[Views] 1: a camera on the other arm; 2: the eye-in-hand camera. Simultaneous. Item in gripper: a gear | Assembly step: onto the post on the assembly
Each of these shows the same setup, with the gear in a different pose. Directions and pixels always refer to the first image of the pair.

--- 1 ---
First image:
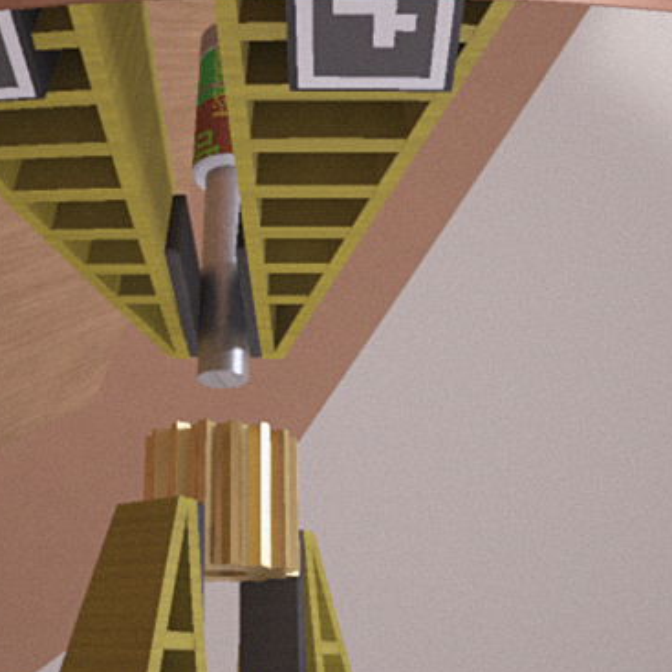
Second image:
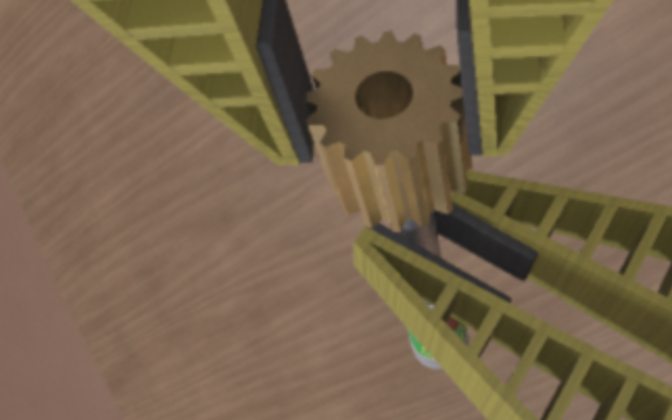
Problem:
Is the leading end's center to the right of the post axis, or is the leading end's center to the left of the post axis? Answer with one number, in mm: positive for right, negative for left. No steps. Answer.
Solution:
0.0
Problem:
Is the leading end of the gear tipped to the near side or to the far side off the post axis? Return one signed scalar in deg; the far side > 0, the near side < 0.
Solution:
0
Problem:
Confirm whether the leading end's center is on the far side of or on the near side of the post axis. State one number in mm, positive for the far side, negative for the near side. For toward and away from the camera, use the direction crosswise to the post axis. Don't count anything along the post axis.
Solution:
0.0

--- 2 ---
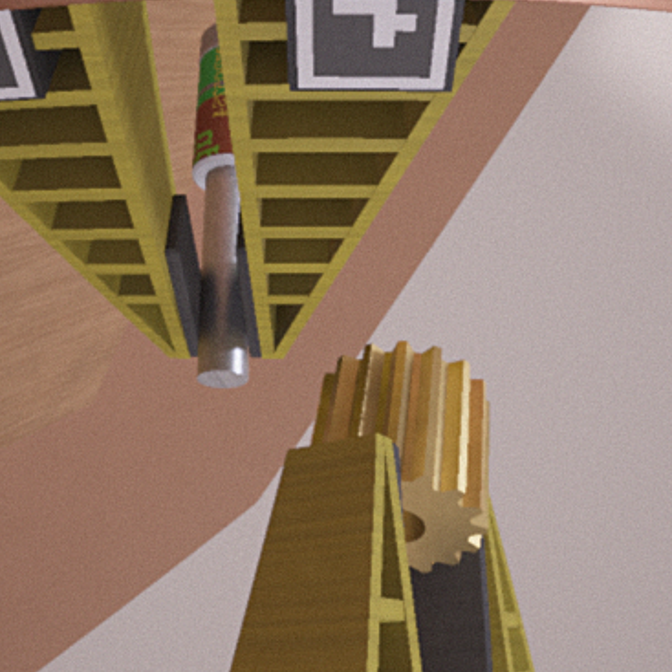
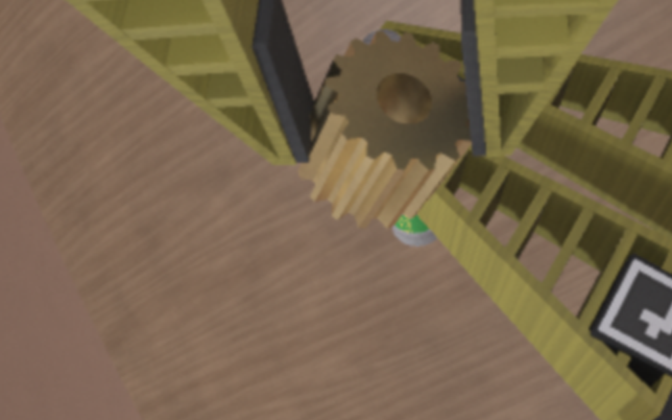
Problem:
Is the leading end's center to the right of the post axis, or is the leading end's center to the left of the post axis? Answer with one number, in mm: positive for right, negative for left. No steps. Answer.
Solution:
27.2
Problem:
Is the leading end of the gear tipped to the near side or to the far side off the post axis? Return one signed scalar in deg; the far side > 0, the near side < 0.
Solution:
22
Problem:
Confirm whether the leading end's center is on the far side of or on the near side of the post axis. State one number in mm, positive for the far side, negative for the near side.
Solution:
-16.1

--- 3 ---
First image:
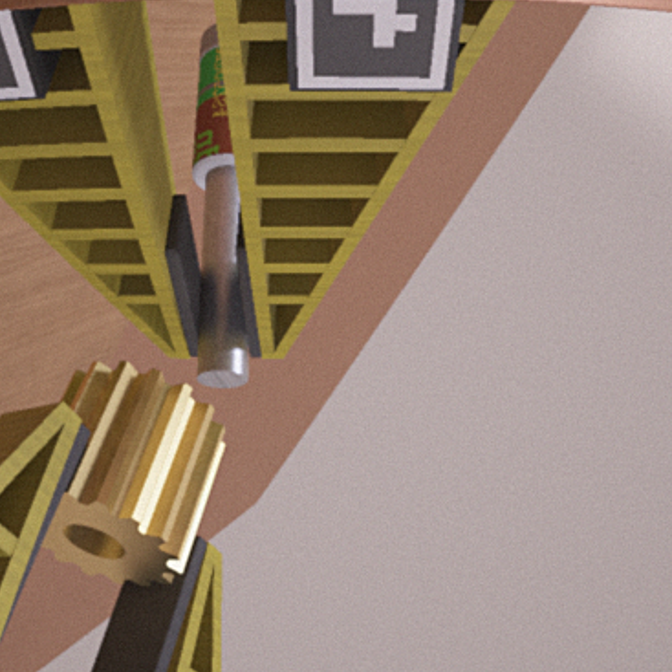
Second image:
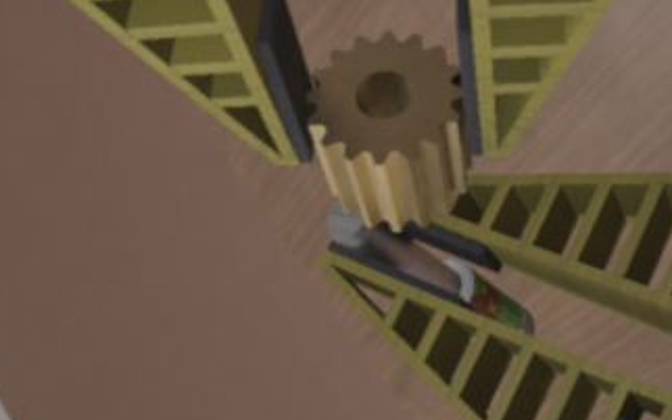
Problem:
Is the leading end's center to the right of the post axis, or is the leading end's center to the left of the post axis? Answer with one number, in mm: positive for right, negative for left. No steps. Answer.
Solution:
-11.5
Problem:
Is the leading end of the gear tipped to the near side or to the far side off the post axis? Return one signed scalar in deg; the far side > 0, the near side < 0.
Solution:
17
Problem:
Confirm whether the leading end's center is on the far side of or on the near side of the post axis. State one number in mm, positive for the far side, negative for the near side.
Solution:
-13.2
